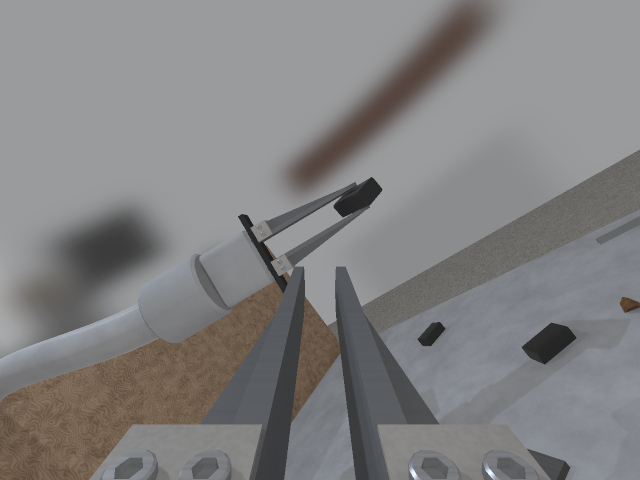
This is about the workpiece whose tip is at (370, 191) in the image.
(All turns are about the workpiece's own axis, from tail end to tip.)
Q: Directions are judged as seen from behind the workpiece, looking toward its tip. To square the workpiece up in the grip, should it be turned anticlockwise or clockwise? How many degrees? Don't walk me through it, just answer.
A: Anticlockwise, 16°
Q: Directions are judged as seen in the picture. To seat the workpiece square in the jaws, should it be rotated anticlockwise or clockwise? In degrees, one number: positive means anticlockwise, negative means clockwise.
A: -16
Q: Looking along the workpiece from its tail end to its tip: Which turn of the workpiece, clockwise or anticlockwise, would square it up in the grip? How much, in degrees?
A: Anticlockwise, 16°
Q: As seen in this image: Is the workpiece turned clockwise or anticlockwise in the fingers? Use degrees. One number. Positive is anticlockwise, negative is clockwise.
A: +16
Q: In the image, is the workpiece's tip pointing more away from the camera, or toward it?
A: Toward
